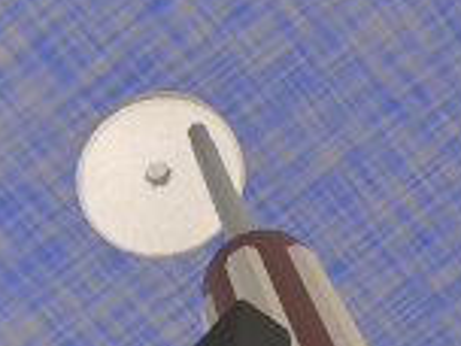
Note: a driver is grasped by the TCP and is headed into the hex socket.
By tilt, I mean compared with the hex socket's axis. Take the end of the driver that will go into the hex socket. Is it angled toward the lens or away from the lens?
Away from the lens
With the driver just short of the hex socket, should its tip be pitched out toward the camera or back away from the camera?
Out toward the camera
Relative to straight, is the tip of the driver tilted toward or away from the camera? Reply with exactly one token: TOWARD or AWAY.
AWAY
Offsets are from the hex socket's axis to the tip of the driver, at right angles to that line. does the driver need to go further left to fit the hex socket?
yes
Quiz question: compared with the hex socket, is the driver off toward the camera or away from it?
Toward it
